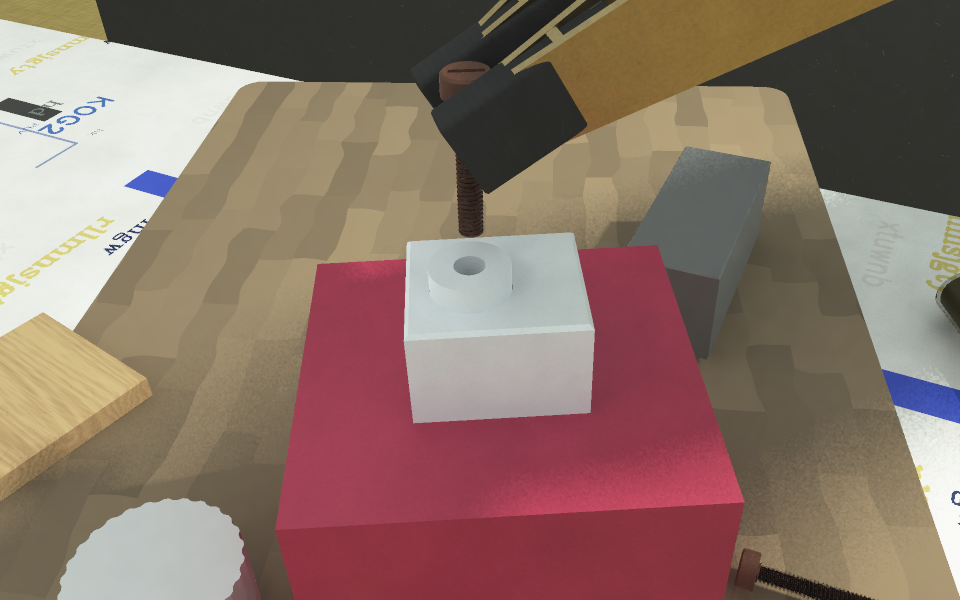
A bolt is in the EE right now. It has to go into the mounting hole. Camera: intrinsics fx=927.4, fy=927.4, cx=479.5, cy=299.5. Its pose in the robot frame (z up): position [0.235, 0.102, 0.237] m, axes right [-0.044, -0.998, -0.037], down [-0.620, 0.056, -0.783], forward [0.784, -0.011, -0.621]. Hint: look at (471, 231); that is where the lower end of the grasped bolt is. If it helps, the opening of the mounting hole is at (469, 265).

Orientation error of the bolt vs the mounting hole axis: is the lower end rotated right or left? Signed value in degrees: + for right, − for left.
-1
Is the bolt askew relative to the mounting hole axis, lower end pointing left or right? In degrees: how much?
Left, 1°
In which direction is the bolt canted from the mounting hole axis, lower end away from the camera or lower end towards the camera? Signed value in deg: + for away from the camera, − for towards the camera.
-2
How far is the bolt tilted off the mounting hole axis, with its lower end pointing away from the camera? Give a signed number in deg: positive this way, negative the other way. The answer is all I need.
-2
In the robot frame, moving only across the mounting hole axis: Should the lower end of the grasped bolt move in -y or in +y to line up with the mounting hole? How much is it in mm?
+y, 1 mm
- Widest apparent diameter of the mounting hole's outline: 32 px
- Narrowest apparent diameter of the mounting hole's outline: 19 px
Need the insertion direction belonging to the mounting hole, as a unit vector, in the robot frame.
[0.00, 0.00, -1.00]
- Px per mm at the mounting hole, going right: 4.4
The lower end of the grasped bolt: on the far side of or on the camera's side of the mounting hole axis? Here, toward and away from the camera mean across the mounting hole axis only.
Far side
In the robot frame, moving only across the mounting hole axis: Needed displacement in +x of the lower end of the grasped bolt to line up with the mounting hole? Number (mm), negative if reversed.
-8
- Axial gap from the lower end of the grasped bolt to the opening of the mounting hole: 4 mm
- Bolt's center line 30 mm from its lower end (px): (467, 112)
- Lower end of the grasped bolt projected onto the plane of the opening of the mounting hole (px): (471, 245)
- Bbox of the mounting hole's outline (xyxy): [453, 256, 485, 275]
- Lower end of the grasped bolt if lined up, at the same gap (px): (468, 251)
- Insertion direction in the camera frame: [0.04, 0.78, 0.62]
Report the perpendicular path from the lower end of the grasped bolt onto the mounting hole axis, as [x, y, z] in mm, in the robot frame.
[-8.0, 0.8, 0.0]
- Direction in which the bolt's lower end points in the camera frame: [0.02, 0.80, 0.60]
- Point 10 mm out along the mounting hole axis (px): (467, 229)
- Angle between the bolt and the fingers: 60°
